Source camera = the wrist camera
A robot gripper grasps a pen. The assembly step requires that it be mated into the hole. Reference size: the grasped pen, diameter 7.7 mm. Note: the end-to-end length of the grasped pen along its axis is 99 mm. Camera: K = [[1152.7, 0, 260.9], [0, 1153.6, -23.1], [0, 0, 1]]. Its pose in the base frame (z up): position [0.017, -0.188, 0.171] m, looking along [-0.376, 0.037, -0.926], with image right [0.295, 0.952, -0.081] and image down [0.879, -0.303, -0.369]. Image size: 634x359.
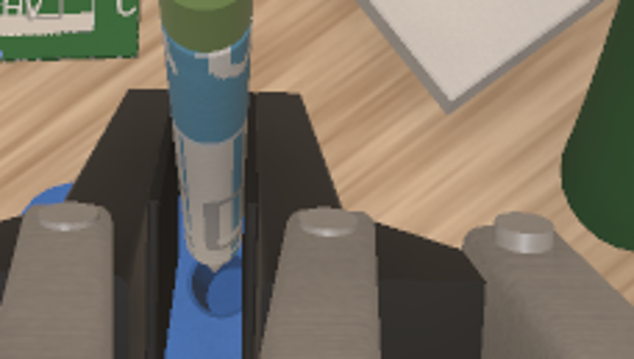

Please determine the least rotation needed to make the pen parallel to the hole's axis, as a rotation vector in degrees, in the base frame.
[8, 4, 0]
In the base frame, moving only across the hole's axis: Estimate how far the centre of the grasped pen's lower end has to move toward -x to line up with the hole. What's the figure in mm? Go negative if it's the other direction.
-0.5
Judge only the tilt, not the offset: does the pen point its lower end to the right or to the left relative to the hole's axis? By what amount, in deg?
6° left
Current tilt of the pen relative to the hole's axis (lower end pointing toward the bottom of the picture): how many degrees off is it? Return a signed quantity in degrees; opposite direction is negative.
6
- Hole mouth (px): (221, 281)
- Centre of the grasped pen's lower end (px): (214, 269)
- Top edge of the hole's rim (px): (221, 250)
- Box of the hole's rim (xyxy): [191, 250, 252, 313]
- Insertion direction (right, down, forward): [0.08, 0.37, 0.93]
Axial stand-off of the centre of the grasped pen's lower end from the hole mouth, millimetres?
Hard to tell from nearly end-on: about 0 to 19 mm. A side view would help.
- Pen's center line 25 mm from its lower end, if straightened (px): (192, 243)
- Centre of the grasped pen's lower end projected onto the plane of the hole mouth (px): (222, 277)
